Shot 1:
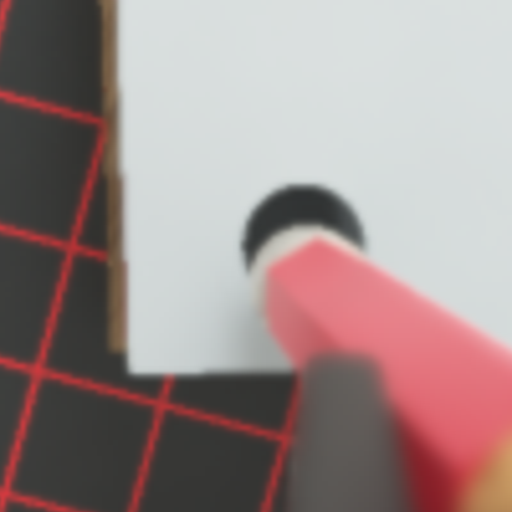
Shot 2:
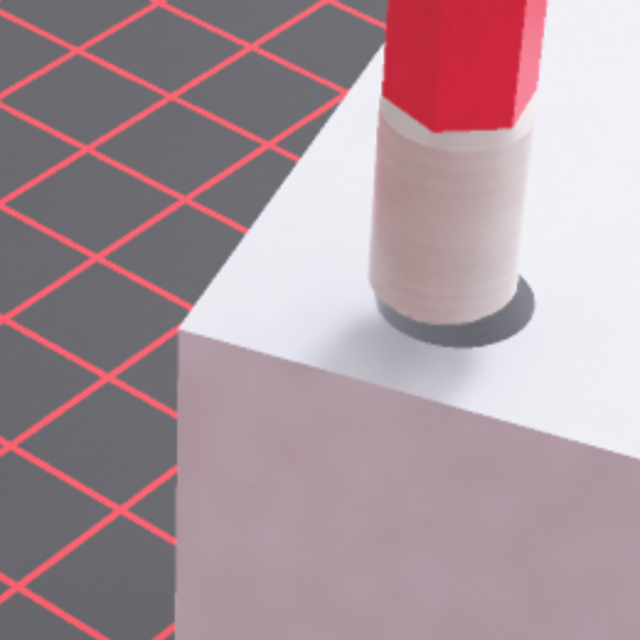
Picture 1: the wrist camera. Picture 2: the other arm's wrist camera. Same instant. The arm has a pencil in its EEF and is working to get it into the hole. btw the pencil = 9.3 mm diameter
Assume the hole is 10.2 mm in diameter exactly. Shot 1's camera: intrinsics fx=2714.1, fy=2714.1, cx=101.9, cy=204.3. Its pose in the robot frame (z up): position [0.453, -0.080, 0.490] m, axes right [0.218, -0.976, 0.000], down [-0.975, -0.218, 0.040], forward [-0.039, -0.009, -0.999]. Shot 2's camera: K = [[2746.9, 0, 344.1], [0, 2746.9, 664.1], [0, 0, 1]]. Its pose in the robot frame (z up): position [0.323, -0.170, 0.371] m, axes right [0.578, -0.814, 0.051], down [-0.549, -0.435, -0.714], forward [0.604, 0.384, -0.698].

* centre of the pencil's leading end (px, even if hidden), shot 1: (305, 283)
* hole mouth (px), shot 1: (303, 245)
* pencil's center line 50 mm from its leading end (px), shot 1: (365, 338)
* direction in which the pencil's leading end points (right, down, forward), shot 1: [0.00, -0.04, 1.00]
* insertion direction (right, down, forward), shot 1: [0.00, -0.04, 1.00]
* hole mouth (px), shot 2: (454, 298)
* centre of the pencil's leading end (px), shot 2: (441, 289)
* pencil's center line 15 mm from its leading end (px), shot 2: (460, 80)
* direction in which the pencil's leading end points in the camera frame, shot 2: [-0.05, 0.71, 0.70]
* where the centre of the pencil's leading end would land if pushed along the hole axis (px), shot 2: (437, 323)
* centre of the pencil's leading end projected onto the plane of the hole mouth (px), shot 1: (303, 281)
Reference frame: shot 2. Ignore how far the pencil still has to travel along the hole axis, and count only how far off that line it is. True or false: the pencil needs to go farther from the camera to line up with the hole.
True
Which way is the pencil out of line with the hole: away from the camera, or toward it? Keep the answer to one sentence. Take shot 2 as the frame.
It is out of line toward the camera.
